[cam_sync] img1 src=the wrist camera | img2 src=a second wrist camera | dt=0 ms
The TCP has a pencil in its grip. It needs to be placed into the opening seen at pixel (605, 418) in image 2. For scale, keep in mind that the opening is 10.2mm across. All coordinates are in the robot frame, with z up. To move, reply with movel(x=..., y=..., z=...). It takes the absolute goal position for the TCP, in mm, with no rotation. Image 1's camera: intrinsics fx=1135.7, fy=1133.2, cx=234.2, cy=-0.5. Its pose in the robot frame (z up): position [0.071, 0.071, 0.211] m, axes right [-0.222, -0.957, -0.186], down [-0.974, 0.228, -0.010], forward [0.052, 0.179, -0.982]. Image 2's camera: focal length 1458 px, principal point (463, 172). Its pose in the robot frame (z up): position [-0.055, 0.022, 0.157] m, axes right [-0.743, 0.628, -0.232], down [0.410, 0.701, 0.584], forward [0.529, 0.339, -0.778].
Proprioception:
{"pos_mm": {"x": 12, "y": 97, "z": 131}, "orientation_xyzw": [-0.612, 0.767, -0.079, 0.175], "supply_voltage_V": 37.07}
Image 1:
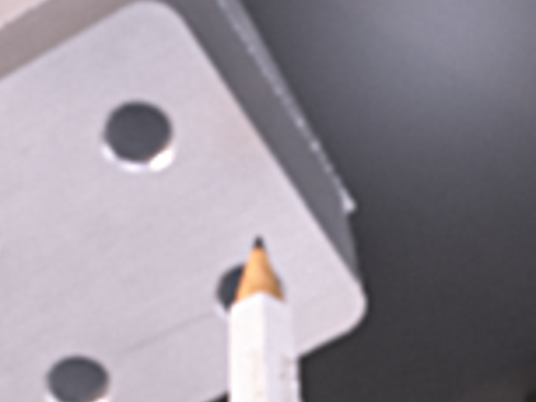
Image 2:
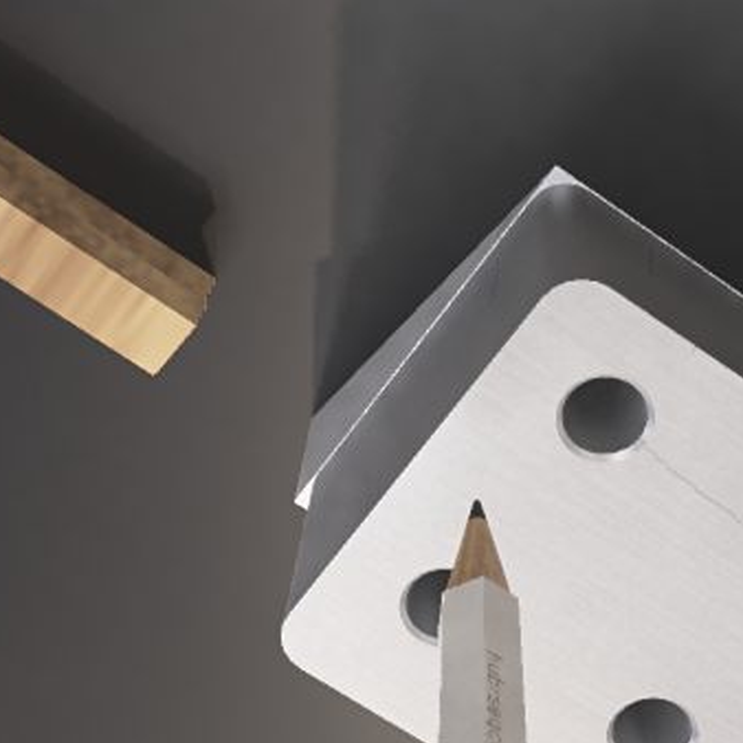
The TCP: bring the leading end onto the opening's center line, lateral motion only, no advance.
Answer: movel(x=-2, y=102, z=126)
